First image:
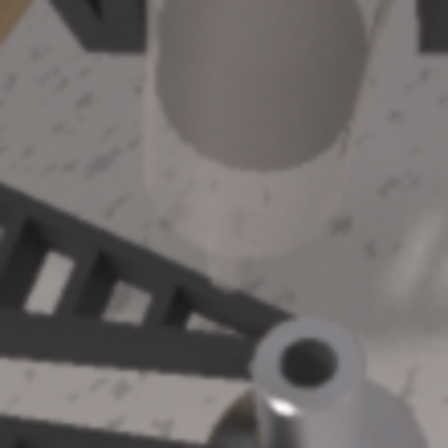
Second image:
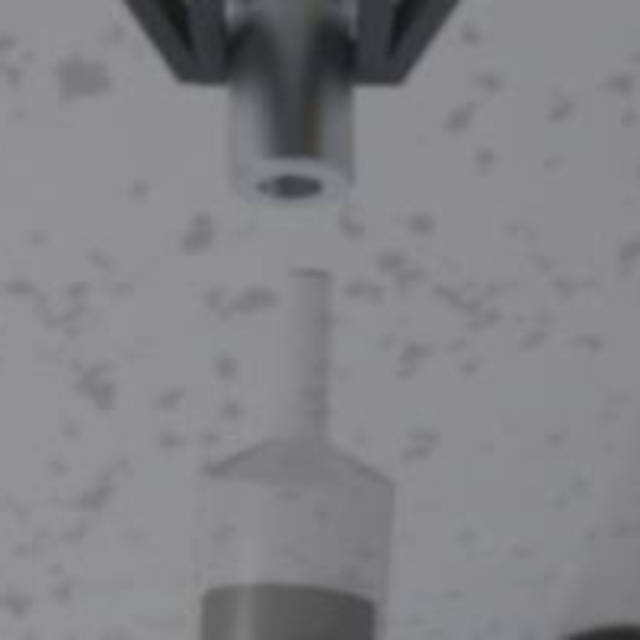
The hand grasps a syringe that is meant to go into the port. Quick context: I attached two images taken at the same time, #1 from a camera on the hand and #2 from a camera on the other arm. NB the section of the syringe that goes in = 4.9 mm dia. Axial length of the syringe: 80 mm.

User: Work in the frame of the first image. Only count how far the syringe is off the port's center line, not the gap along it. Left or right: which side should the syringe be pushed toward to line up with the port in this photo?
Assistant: right

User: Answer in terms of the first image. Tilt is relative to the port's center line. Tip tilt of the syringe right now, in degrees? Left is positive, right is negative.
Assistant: +9°

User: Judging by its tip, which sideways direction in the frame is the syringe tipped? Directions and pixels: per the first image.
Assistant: Left

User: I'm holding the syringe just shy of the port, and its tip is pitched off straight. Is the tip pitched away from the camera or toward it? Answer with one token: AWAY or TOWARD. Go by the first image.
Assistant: AWAY

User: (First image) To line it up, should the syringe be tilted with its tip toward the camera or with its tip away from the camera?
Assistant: Tilt it 8° with its tip toward the camera.

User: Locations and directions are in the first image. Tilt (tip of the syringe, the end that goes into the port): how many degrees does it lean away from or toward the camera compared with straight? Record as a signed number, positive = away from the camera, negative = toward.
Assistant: 8°

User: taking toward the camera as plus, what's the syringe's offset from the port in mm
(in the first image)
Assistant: -4.4 mm

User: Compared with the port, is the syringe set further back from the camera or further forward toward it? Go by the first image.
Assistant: Further back
